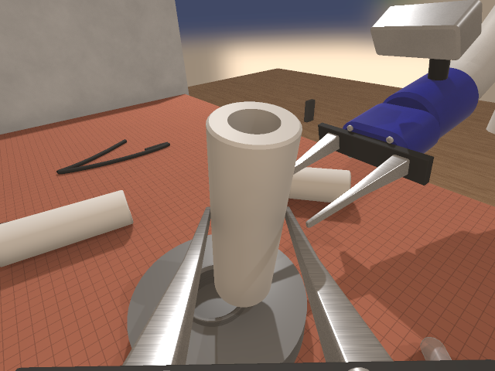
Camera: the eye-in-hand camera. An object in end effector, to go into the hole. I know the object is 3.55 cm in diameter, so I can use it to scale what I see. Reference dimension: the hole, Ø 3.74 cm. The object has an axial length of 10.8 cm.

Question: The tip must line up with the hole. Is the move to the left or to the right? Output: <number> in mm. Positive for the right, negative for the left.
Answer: -18.3

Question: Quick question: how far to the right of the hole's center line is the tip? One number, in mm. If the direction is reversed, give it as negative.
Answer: 18.3

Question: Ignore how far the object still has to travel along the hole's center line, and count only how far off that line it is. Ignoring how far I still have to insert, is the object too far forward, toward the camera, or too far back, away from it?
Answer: It's too far forward.

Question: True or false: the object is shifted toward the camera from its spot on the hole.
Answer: True

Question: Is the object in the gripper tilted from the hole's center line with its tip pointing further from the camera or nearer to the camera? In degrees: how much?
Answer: Further, 8°

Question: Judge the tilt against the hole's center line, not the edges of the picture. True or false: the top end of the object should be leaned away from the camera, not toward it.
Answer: True

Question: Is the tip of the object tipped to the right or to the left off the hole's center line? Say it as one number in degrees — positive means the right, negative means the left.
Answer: -4

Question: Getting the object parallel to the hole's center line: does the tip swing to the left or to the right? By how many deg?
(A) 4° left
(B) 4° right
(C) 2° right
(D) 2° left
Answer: B

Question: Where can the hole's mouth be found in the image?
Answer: (215, 289)

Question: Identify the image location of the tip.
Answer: (242, 279)

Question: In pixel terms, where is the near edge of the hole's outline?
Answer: (216, 315)

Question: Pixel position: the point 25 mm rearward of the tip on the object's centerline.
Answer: (244, 255)

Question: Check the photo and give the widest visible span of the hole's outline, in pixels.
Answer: 58 px

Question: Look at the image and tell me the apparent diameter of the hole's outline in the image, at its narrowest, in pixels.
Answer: 48 px

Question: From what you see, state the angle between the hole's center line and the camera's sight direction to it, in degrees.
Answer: 38°

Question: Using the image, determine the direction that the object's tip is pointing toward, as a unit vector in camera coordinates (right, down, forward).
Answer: [-0.04, 0.76, 0.65]

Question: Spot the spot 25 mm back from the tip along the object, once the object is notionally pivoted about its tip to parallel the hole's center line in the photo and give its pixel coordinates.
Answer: (240, 250)

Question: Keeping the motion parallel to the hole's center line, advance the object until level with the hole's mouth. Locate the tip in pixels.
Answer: (243, 291)

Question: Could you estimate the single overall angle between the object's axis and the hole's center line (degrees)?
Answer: 9°

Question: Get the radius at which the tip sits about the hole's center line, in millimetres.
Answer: 18.9 mm
